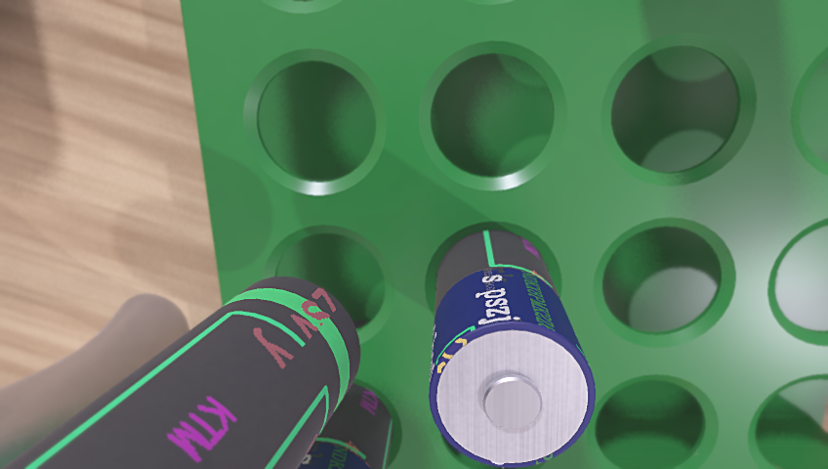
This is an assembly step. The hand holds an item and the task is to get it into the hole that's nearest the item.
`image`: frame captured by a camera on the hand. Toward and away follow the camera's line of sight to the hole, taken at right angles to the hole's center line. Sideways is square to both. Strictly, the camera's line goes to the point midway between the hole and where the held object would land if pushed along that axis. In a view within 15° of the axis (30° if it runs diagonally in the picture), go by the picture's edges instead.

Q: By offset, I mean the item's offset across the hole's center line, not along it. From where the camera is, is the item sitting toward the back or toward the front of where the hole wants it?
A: front

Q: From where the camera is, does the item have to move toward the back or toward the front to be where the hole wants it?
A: back

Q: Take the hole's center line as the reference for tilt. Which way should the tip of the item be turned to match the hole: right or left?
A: Left

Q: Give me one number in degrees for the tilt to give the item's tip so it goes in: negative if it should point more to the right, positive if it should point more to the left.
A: +9°
